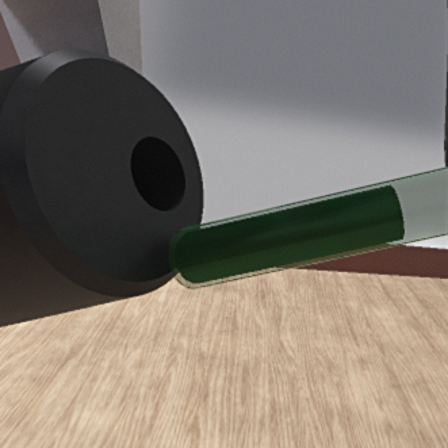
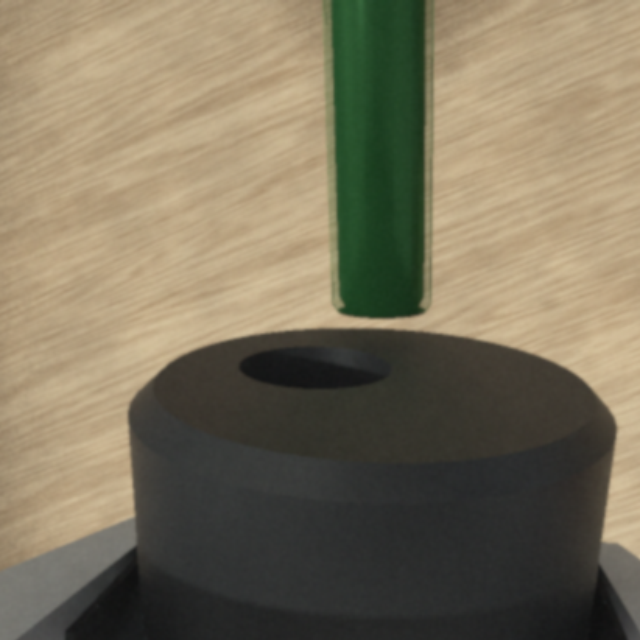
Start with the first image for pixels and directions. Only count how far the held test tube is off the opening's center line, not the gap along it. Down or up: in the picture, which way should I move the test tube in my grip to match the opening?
up
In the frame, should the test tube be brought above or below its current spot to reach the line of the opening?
Above
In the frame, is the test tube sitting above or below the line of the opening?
Below
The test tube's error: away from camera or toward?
Toward the camera.
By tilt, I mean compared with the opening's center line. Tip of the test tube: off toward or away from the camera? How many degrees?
Toward, 3°
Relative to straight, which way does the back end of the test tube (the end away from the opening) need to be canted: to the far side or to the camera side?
Camera side
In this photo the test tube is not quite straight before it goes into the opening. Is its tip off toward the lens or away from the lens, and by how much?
Toward the lens, 3°
